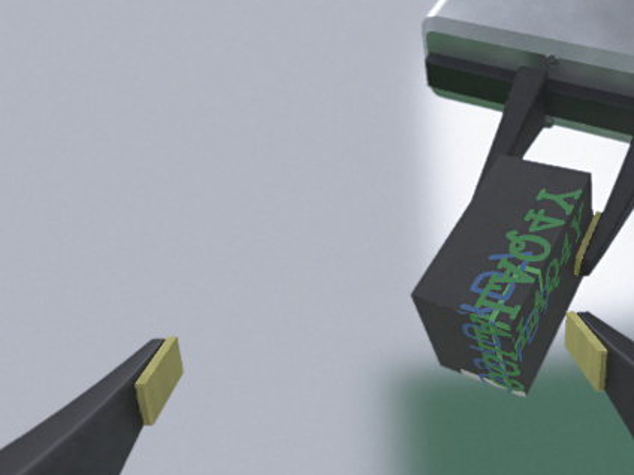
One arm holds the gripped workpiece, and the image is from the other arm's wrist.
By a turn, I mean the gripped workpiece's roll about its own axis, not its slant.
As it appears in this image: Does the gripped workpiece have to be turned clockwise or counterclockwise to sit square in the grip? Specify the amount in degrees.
clockwise, 8 degrees
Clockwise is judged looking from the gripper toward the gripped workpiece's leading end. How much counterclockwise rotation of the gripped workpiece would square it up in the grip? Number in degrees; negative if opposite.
+8
